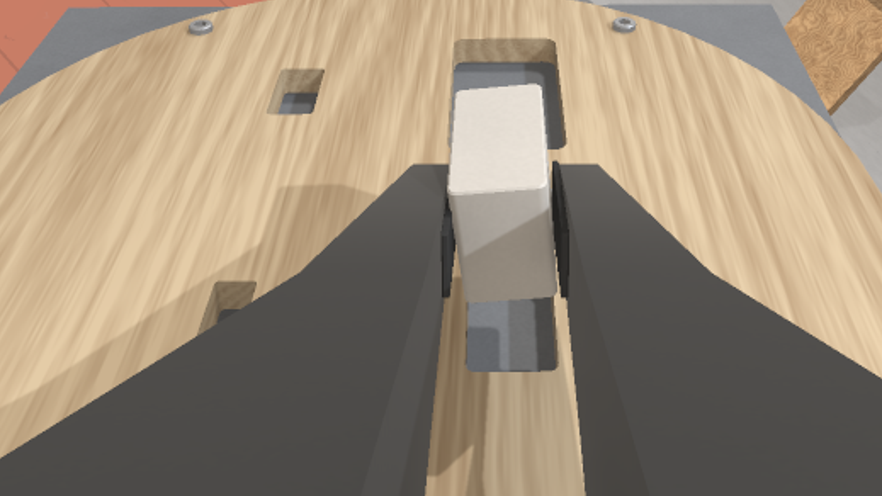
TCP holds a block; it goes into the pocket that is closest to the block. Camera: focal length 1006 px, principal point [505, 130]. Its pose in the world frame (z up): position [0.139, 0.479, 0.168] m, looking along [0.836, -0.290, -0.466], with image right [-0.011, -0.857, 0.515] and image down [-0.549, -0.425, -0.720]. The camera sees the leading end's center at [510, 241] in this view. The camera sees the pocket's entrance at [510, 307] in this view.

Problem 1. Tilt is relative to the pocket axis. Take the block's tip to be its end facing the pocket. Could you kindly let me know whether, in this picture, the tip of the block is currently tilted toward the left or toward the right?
The tip is tilted toward the right.

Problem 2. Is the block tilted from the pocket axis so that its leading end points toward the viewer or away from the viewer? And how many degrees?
0 deg

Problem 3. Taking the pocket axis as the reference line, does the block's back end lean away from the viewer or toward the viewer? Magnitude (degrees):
0 deg

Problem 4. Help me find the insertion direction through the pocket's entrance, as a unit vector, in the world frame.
[0.00, -0.51, -0.86]

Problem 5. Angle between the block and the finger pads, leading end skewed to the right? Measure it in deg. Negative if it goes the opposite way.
6

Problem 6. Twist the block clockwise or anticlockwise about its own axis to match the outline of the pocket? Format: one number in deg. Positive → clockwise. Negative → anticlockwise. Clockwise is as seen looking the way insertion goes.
-1

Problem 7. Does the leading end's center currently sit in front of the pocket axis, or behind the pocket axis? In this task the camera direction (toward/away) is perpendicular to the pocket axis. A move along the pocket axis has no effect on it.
Behind

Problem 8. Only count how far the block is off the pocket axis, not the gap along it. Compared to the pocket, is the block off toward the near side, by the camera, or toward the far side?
Toward the far side, 1.3 mm.

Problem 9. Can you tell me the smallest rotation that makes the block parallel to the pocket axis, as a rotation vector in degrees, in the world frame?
[6, 0, 0]

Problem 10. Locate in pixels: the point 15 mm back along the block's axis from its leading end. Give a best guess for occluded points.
[501, 166]

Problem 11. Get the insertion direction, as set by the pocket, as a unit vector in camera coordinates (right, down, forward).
[0.00, 0.84, 0.55]

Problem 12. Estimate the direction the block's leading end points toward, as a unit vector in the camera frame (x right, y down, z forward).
[0.10, 0.83, 0.55]

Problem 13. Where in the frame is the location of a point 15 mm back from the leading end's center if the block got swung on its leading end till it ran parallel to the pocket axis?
[511, 165]

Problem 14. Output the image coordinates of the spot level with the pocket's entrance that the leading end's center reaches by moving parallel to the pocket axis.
[510, 302]

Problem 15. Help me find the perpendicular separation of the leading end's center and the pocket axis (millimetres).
1.3
